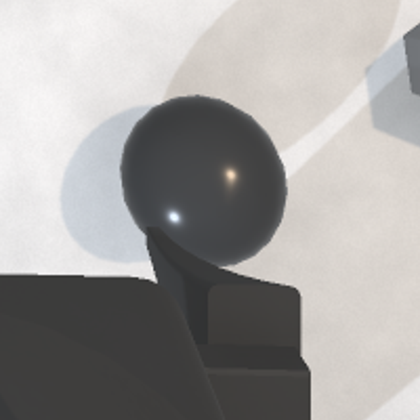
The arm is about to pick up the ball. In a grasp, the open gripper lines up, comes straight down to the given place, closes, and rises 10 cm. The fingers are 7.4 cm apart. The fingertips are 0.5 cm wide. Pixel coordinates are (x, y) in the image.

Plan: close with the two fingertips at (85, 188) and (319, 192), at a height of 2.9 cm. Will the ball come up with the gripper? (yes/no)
yes
